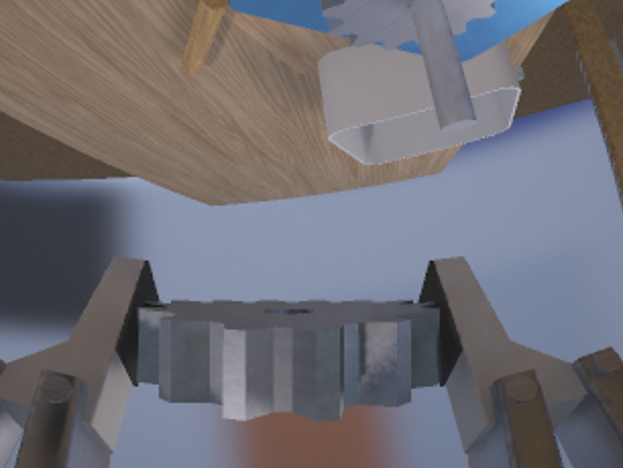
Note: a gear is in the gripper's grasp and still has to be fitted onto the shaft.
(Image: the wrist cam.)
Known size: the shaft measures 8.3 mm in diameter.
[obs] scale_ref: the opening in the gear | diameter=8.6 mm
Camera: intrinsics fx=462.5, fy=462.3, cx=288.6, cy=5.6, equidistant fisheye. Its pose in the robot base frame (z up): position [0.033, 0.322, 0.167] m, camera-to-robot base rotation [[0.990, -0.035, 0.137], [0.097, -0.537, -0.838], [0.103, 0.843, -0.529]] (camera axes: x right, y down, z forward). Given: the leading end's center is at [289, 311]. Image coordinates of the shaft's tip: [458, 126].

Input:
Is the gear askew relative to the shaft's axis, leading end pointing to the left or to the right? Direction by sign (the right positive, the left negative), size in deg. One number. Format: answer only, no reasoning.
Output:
6
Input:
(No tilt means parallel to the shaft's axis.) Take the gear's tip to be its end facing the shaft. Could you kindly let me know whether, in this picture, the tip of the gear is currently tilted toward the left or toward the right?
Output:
The tip is tilted toward the right.
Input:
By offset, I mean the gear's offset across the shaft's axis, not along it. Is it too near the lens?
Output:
Yes
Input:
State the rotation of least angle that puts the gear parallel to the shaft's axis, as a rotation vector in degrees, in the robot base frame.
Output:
[-1, 6, 0]
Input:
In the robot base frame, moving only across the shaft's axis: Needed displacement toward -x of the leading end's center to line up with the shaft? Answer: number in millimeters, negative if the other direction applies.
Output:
-41
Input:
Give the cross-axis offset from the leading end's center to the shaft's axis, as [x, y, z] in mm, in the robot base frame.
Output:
[40.6, -3.5, 0.0]
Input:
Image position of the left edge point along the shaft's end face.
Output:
[440, 130]
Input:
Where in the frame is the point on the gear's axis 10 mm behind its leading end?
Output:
[289, 364]
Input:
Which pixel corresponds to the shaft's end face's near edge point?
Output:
[461, 121]
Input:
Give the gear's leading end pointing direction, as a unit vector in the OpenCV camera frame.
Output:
[0.00, -0.85, 0.53]
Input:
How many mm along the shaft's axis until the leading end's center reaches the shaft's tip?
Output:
32 mm
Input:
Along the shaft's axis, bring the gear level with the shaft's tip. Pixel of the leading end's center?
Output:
[271, 141]
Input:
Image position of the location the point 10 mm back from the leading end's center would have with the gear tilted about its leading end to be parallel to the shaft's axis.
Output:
[295, 364]
